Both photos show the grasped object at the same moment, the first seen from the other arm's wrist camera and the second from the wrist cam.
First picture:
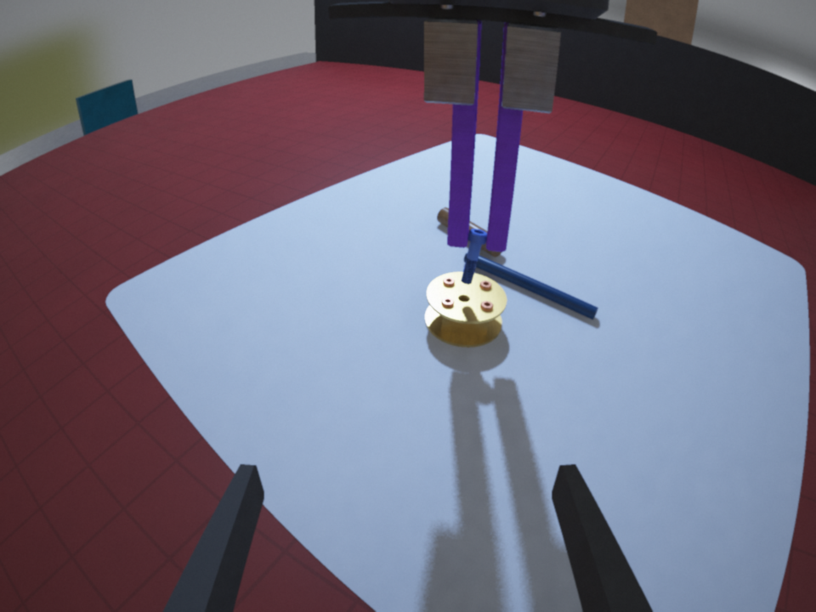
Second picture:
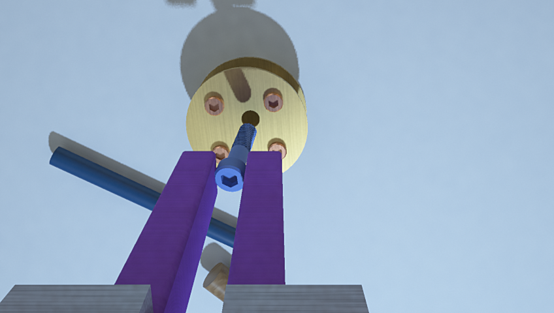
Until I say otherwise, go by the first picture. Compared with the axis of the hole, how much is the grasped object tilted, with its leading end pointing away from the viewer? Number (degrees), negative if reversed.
-10.0

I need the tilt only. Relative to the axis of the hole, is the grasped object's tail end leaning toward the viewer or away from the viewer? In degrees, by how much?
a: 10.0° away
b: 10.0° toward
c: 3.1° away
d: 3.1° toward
a

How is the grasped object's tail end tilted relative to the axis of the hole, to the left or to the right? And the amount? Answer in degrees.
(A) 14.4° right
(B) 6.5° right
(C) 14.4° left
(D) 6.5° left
B

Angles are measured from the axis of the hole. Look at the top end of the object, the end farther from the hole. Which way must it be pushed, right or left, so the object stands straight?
Left

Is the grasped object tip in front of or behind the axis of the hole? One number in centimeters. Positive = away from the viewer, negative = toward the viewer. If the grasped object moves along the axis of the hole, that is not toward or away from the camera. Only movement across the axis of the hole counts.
0.06
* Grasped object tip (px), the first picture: (466, 281)
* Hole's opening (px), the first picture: (464, 298)
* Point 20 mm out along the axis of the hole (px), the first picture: (468, 266)
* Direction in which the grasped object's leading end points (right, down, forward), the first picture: [-0.17, 0.85, 0.49]
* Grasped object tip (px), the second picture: (248, 130)
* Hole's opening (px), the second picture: (250, 119)
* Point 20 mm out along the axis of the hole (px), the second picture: (245, 140)
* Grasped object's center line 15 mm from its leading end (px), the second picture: (238, 155)
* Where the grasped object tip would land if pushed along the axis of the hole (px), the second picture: (250, 120)
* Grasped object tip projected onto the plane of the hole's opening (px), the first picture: (464, 297)
